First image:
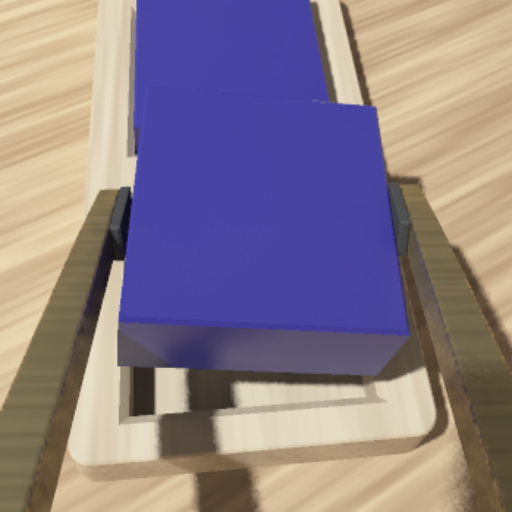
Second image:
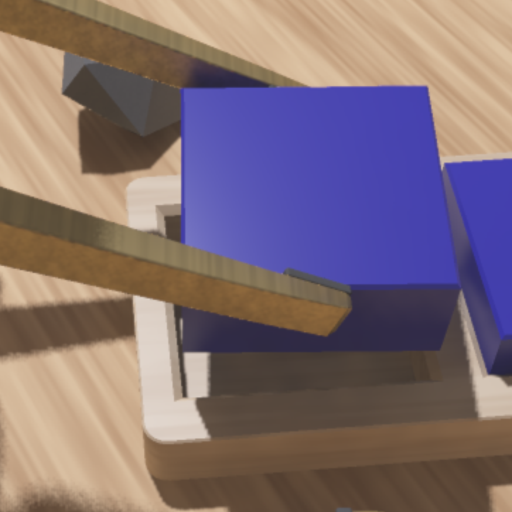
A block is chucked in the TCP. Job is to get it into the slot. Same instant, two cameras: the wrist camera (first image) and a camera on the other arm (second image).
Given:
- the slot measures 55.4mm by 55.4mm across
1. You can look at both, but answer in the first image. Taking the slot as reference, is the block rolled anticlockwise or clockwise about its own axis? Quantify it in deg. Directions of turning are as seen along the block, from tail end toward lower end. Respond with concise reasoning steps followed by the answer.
Across its lower end, its midline runs from (134,244) to (359,257)
Matched to the slot, that would run from (133,253) to (357,249)
So it's rolled about 5° clockwise
Answer: Clockwise, 5 degrees

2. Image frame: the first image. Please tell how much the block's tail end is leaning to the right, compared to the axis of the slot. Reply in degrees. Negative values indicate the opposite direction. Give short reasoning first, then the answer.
Lower end at (249,251)
20 mm back along its center line: (262,208)
If it were straight, that would be at (254,207)
The difference has a component of 8.6 px to the right
At about 4.72 px/mm, that's 8.6 / 4.72 = 1.8 mm
Its tail end leans asin(1.8 / 20) = 5° that way, so its lower end points to the left
Answer: 5

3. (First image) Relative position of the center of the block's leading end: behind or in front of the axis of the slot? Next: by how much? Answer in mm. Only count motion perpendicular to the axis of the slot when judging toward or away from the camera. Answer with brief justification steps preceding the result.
The first image: lower end at (249,251), slot at (245,283)
The second image: lower end at (302,250), slot at (290,287)
Let g be the gap along the axis, d the offset away from the first image's camera, and s the offset to the right in the first image
s ≈ -0.1 mm
In the first image it looks 7.3 mm out along the axis: 0.41 g + 0.91 d = 7.3
In the second image it looks 8.6 mm out along the axis: 0.64 g + 0.02 d - 0.76 s = 8.6
Solving: g = 13.3 mm, d = 2.1 mm
Answer: Behind, 2.1 mm
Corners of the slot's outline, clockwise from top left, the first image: (133,191), (338,181), (378,393), (128,414)
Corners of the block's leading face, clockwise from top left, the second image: (185,162), (407,159), (435,349), (186,351)
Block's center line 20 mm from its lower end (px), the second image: (310,194)
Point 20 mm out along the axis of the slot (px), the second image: (296,229)
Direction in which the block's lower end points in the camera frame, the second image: [0.02, 0.54, 0.84]
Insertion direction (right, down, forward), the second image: [0.02, 0.61, 0.79]
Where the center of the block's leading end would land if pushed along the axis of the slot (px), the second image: (298,287)
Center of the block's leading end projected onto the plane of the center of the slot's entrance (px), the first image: (246,275)
